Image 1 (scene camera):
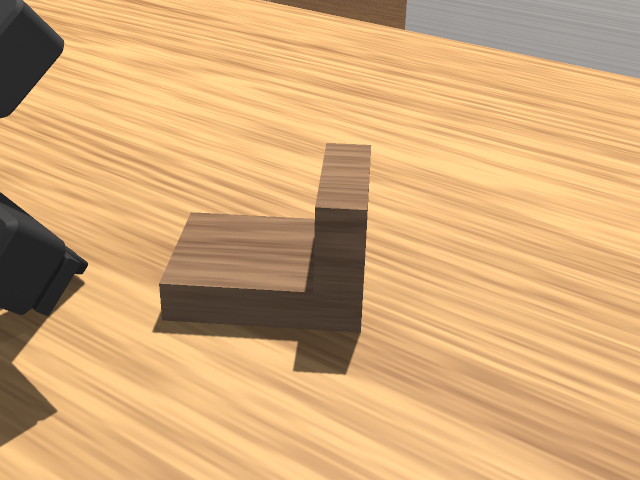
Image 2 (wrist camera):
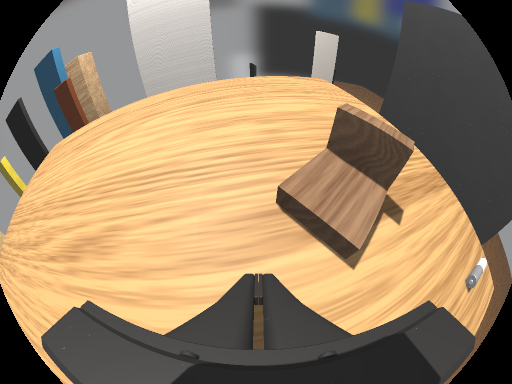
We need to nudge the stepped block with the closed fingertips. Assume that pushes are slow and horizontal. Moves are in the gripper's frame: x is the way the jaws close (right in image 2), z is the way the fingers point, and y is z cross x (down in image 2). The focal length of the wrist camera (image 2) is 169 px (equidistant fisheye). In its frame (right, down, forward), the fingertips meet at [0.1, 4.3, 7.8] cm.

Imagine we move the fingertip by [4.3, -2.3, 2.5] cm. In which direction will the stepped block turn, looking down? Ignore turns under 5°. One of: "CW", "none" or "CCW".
none
